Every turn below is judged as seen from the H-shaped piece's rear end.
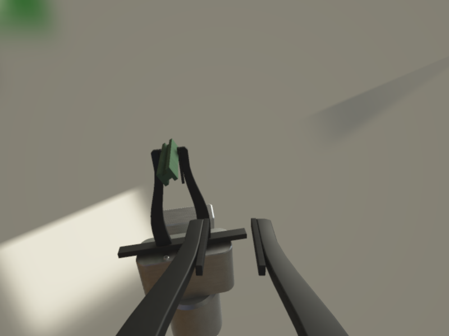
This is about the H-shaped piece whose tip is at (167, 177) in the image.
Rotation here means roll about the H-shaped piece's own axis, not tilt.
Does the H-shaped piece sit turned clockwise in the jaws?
Yes

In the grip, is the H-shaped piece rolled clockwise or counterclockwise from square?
Clockwise
